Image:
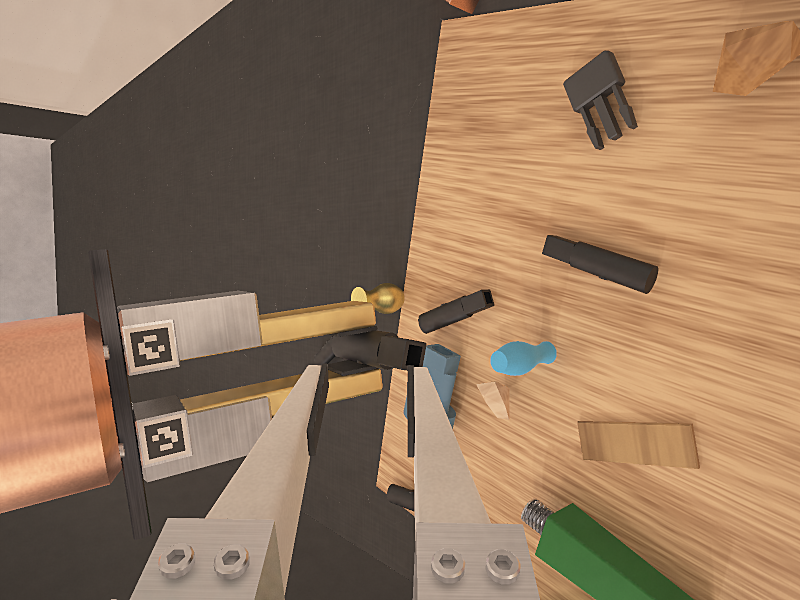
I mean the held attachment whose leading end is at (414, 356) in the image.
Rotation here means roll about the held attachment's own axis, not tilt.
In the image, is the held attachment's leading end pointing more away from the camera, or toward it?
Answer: toward

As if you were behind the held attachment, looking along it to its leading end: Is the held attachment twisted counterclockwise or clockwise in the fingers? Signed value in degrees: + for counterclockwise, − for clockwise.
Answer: +20

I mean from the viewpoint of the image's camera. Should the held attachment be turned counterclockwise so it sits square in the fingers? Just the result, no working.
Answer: yes
